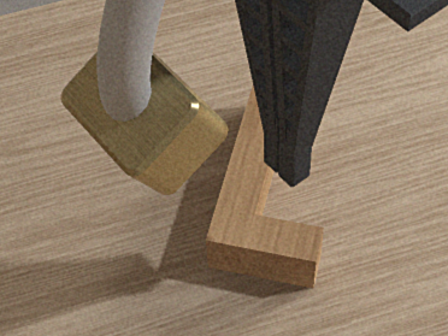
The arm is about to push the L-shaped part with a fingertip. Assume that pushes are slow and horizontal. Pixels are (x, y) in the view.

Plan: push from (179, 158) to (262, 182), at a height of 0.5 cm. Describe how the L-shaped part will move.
It slides, and turns clockwise by about 20° (seen from above).

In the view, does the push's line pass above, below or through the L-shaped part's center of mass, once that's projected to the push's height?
Above it

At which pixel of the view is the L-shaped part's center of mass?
(258, 189)

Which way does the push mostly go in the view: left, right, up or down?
right
